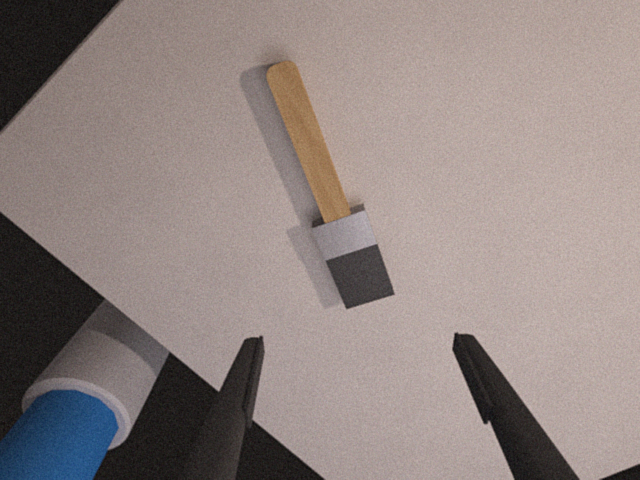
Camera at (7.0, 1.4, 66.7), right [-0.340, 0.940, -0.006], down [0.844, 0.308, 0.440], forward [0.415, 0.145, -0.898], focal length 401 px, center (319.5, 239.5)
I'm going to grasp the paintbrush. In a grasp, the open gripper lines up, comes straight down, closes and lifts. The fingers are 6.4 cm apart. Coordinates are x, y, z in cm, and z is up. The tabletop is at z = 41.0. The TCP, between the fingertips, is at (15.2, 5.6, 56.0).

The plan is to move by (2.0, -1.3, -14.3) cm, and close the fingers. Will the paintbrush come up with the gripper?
No

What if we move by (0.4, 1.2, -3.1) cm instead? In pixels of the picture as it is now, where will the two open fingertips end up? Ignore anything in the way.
(298, 309) and (452, 306)

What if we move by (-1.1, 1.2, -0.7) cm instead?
(308, 315) and (492, 312)

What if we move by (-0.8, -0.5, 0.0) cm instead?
(257, 322) and (452, 318)

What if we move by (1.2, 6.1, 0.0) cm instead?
(411, 411) and (583, 409)

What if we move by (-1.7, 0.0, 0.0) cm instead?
(278, 305) and (477, 301)

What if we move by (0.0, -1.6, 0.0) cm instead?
(219, 330) and (410, 326)
